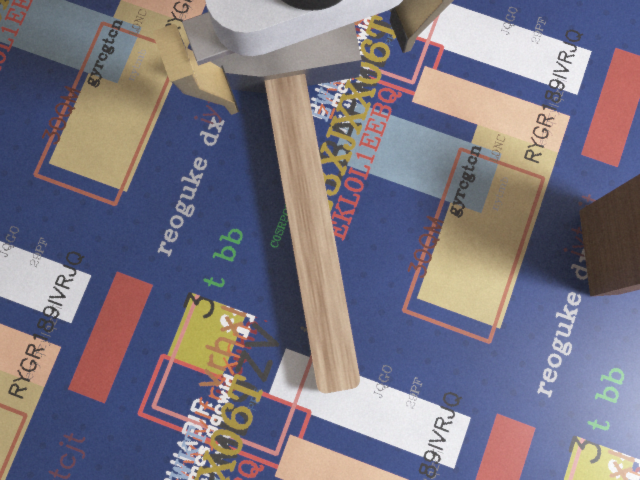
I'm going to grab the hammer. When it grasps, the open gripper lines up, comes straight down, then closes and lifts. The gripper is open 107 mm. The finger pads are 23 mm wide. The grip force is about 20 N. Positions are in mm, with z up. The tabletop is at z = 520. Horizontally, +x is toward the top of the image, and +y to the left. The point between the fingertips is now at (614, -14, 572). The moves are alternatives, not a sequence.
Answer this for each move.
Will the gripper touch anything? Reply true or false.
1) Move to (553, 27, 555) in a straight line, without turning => false
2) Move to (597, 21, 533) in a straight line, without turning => true
